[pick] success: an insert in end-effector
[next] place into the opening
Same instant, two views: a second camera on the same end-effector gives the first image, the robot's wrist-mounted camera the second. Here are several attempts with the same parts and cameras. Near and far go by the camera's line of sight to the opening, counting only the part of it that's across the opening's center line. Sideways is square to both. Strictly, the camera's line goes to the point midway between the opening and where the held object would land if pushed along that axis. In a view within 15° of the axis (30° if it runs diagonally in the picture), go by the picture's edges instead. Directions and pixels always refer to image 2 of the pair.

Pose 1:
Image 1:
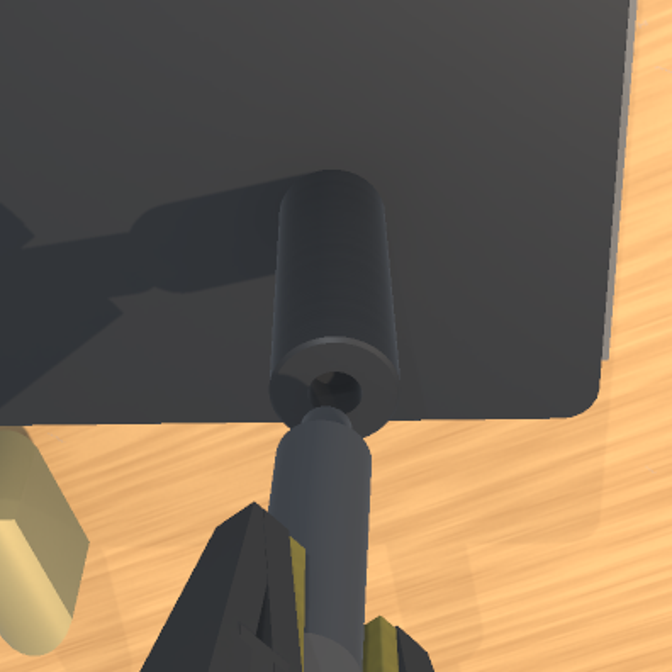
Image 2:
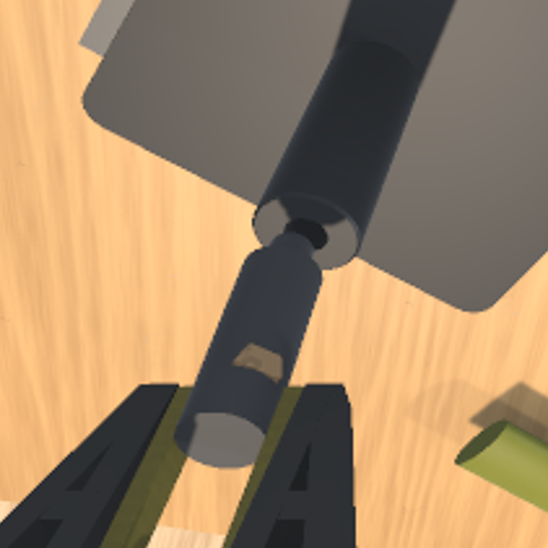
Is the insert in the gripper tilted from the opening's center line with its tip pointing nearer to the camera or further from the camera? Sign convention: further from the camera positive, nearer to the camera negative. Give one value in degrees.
3

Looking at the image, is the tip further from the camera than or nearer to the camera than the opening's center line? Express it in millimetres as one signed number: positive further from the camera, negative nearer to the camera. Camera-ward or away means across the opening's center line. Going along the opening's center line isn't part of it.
-1

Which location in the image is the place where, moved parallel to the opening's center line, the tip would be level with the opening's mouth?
[301, 227]

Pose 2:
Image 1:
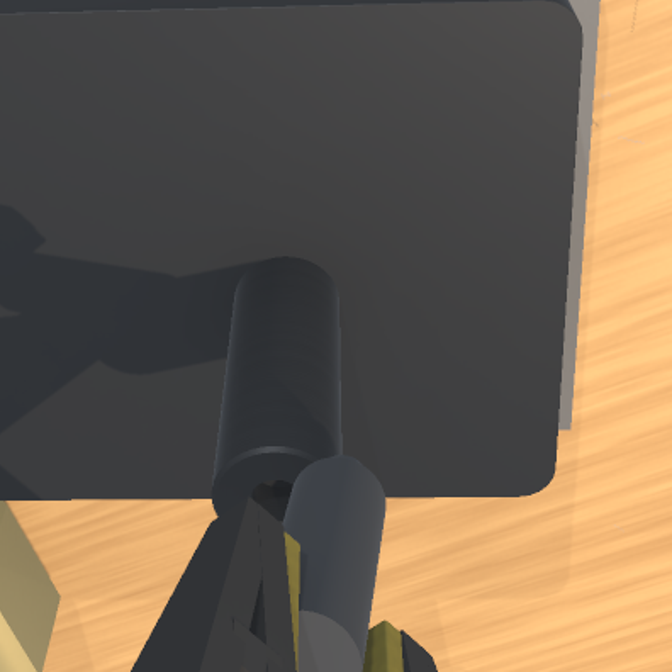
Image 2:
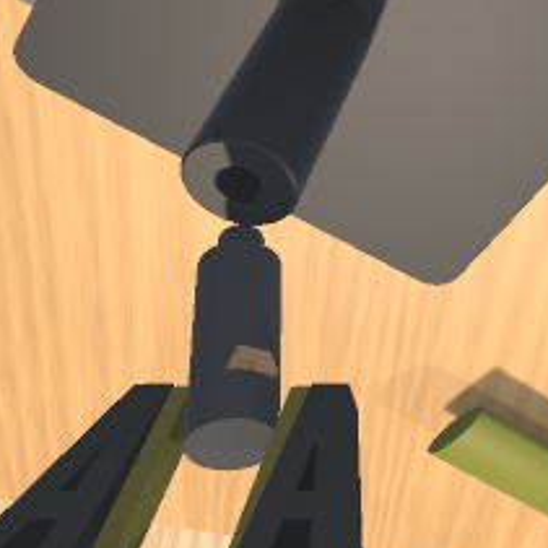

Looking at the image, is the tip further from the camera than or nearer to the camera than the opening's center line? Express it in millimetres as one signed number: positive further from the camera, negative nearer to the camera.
7

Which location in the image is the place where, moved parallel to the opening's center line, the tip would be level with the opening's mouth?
[243, 233]
